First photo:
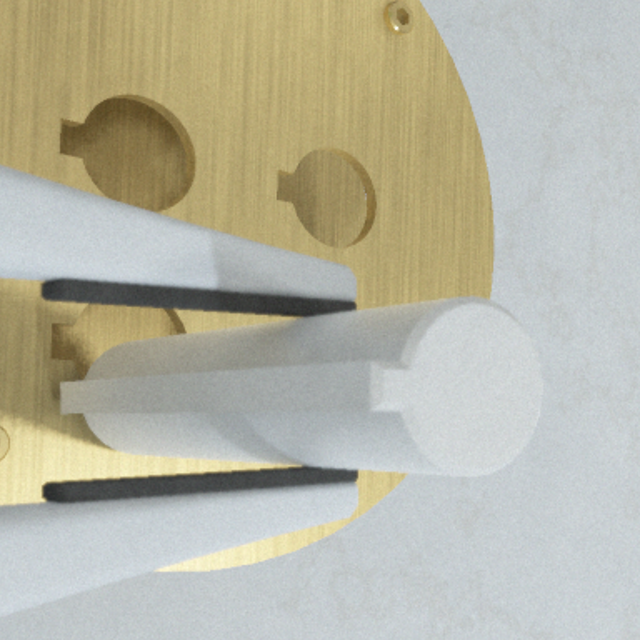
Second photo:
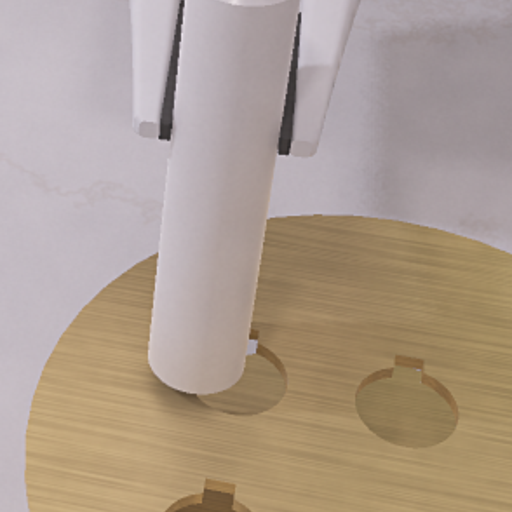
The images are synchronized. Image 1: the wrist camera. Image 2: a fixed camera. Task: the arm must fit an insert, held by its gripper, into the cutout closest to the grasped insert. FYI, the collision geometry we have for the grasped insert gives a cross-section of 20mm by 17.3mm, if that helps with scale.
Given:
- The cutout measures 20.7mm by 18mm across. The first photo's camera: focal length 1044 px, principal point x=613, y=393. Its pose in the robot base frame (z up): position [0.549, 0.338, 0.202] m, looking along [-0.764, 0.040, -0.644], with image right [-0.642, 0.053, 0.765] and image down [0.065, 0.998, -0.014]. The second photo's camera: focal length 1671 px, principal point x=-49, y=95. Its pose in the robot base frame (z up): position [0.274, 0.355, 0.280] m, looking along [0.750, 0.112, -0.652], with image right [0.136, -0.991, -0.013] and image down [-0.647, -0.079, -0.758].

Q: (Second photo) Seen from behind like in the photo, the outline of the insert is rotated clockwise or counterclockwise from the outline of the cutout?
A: counterclockwise
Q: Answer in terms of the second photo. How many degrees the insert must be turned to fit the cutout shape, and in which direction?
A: 3° clockwise
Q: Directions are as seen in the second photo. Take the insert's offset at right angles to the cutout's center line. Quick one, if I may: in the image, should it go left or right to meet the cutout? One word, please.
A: right
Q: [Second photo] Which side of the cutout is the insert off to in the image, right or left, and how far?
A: Left, 8 mm
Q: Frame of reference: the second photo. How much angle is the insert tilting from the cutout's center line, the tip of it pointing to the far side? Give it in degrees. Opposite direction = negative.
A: -5
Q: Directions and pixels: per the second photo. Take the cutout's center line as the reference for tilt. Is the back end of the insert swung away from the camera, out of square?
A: Yes
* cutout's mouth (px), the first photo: x=132, y=347
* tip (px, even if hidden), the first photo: x=140, y=397
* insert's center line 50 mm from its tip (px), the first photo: x=306, y=392
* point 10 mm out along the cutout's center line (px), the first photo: x=164, y=344
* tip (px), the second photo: x=195, y=362
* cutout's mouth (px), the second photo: x=237, y=375
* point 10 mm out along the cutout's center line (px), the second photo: x=243, y=339
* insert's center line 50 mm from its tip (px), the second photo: x=223, y=142
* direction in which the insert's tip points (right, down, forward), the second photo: [-0.01, 0.81, 0.59]
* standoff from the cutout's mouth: 2 mm
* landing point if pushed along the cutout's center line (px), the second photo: x=194, y=370
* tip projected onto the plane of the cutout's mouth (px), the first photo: x=133, y=398
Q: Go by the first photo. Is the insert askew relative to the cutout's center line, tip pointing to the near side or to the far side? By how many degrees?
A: far side, 5°
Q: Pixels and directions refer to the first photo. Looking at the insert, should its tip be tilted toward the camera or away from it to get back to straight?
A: toward
